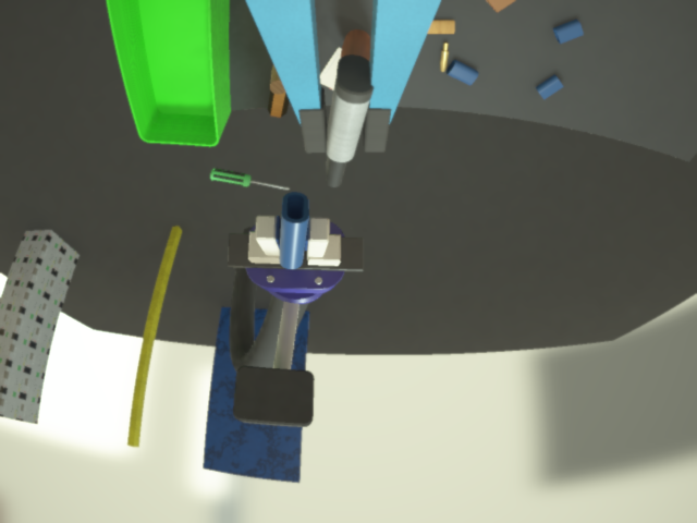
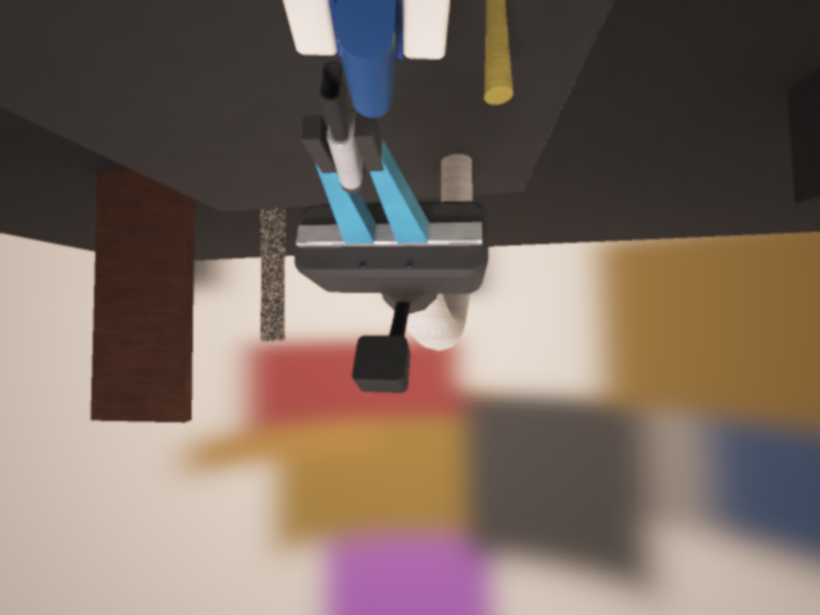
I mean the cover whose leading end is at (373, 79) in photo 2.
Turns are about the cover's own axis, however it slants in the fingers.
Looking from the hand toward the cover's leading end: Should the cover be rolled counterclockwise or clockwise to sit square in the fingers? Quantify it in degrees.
Counterclockwise, 3°
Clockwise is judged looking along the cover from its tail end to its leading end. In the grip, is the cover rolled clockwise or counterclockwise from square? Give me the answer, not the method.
Clockwise
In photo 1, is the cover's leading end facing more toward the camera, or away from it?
Toward
